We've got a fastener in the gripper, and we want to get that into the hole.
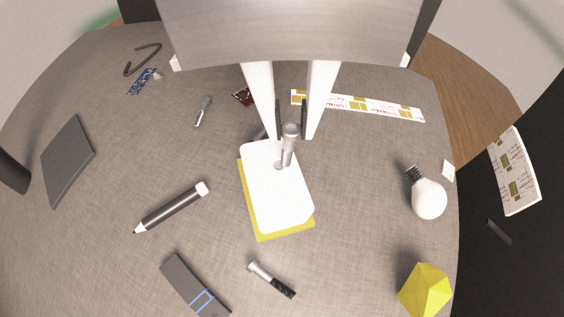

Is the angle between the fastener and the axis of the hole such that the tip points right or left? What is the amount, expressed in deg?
0.0°
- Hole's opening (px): (278, 164)
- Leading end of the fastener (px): (285, 163)
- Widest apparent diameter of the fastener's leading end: 10 px
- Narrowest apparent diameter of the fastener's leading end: 9 px
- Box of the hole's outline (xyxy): [272, 159, 284, 169]
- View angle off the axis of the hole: 28.9°
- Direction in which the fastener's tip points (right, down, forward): [-0.09, 0.48, 0.87]
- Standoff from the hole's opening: 1 mm
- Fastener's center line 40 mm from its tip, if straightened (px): (290, 131)
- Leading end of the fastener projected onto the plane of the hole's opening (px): (285, 164)
